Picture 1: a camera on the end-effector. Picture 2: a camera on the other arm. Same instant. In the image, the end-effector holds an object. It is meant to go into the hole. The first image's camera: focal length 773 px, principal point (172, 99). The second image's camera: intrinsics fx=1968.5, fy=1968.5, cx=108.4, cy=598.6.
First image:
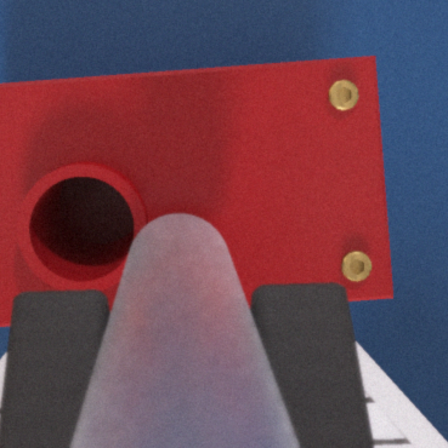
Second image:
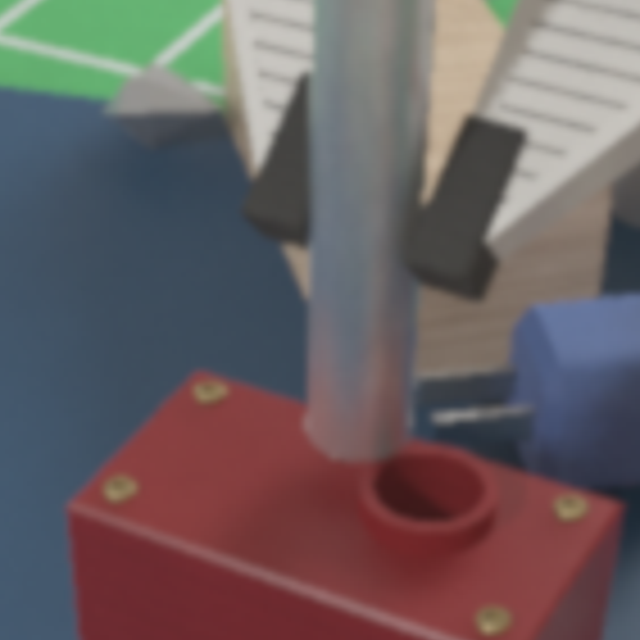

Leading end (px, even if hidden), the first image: (178, 263)
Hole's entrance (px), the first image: (81, 228)
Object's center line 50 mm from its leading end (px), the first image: (182, 398)
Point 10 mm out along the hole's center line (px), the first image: (72, 241)
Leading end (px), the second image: (359, 434)
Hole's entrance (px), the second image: (428, 487)
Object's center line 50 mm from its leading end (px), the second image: (370, 110)
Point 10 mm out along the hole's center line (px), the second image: (432, 428)
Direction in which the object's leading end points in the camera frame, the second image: [0.06, 0.74, 0.67]
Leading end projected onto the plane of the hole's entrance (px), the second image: (359, 435)
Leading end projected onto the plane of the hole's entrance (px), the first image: (178, 262)

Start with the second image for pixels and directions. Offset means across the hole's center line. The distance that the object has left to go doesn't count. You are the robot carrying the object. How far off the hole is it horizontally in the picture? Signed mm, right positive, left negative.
-10 mm

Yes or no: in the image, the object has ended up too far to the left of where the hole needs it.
Yes

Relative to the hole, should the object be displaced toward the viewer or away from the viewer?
Toward the viewer

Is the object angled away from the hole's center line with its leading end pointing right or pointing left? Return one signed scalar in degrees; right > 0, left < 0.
0

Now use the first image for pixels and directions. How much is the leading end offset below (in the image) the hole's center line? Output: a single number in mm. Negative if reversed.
5

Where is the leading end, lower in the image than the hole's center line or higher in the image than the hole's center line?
Lower

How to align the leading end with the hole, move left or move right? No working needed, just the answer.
Left

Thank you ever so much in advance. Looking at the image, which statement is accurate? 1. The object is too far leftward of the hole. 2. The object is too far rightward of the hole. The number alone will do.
2
